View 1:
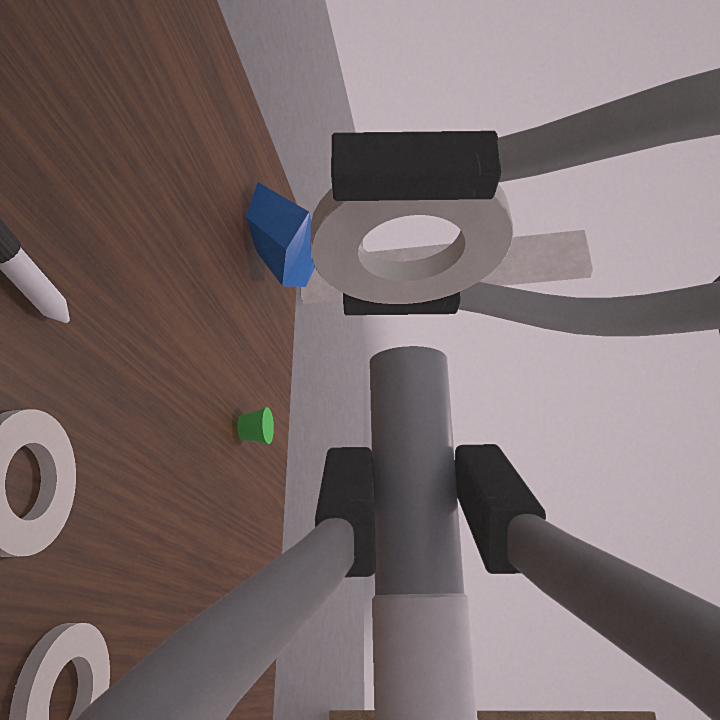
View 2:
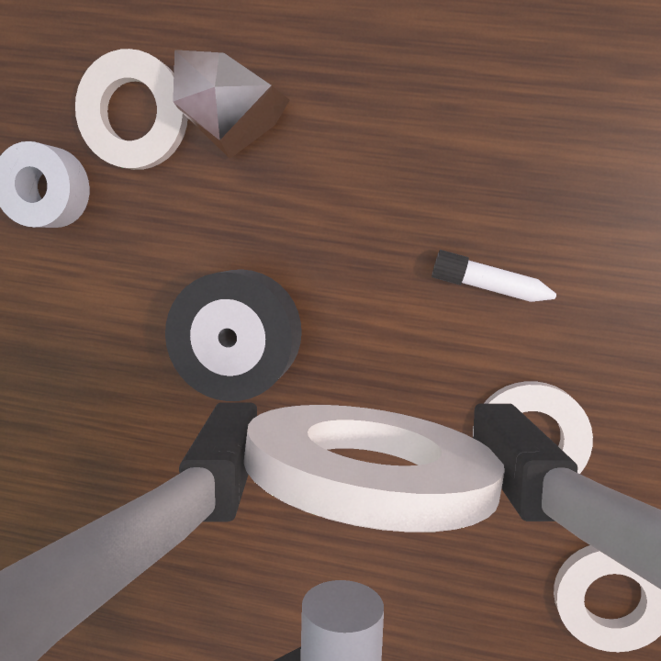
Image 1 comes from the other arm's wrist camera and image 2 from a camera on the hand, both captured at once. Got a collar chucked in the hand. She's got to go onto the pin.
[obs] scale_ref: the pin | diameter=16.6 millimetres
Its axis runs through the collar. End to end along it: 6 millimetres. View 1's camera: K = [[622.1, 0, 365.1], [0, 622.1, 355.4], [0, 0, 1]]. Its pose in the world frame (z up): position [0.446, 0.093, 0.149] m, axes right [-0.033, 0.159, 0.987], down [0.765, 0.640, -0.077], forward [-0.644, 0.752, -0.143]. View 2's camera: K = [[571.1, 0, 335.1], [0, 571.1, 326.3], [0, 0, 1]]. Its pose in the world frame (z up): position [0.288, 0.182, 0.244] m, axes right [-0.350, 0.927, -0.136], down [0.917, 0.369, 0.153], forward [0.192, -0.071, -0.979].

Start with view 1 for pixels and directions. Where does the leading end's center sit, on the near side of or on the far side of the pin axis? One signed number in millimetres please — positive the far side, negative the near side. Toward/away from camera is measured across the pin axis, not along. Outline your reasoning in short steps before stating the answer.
View 1: leading end at (411, 250), pin at (408, 360)
View 2: leading end at (369, 471), pin at (342, 604)
Let g be the gap along the axis, d the offset away from view 1's camera, and s the offset to the right in view 1
s ≈ 2.0 mm
In view 1 it looks 26.1 mm out along the axis: 0.93 g - 0.36 d = 26.1
In view 2 it looks 4.2 mm across the axis (right is positive): 1.0 d - 0.03 s = 4.2
Solving: g = 29.7 mm, d = 4.3 mm
=> 4.3
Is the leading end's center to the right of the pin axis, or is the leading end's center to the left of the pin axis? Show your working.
Leading end at (411, 250), pin at (408, 360)
Gap along the axis ≈ 29.6 mm
Pushed straight on, it lands at (418, 367)
Its miss has a component of 9.4 px right
Scale that way ≈ 4.62 px/mm
Offset = 9.4 / 4.62 = 2.0 mm
=> Right
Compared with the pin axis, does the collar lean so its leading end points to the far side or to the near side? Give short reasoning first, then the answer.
Leading end at (411, 250)
10 mm back along its center line: (407, 217)
If it were straight, that would be at (409, 214)
The difference has a component of 2.3 px to the far side
At about 2.34 px/mm, that's 2.3 / 2.34 = 1.0 mm
Its rear end leans asin(1.0 / 10) = 6° that way, so its leading end points to the near side
=> Near side
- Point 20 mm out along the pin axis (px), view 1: (404, 278)
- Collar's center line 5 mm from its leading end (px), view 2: (373, 446)
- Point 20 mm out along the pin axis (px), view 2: (346, 512)
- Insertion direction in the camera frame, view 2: [-0.03, 0.99, 0.16]
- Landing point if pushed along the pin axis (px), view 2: (363, 612)
